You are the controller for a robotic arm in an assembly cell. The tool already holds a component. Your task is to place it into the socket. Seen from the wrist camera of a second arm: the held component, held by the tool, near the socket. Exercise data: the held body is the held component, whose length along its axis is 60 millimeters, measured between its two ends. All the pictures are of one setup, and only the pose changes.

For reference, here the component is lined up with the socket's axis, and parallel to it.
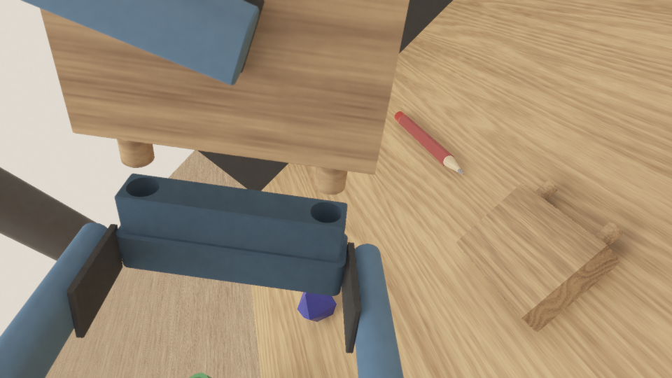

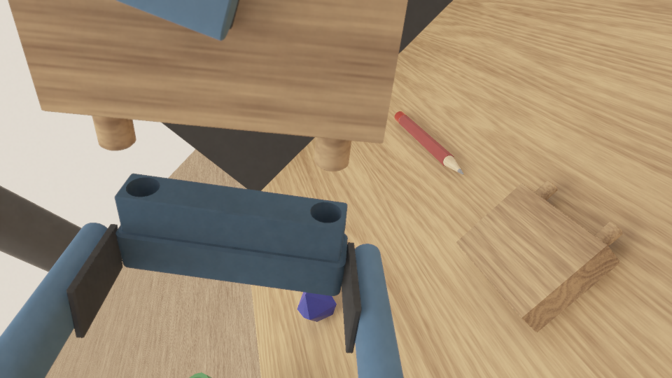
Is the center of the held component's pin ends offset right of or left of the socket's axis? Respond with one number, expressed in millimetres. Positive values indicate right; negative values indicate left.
-2

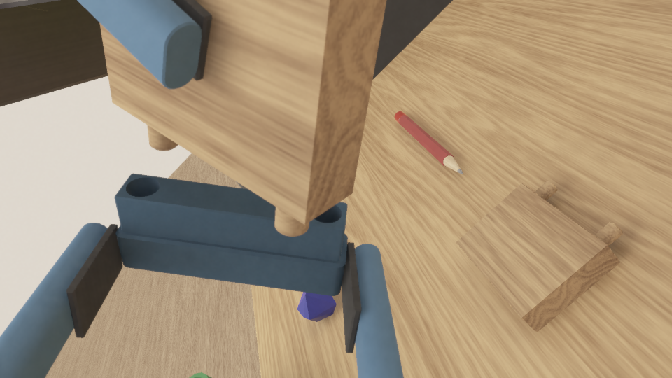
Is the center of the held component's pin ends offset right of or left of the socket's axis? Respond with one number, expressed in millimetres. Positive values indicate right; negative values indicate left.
-3
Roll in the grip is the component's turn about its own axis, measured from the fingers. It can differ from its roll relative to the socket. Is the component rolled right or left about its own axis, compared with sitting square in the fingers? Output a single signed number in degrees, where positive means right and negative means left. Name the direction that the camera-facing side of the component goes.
0

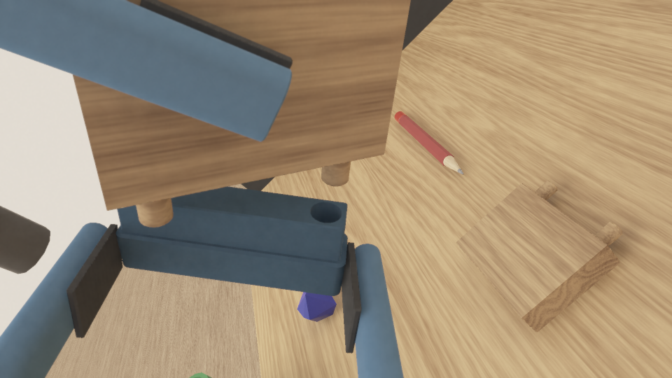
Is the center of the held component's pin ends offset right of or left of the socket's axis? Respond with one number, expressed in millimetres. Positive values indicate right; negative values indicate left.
4
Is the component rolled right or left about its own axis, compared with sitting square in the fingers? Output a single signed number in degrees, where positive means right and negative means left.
23
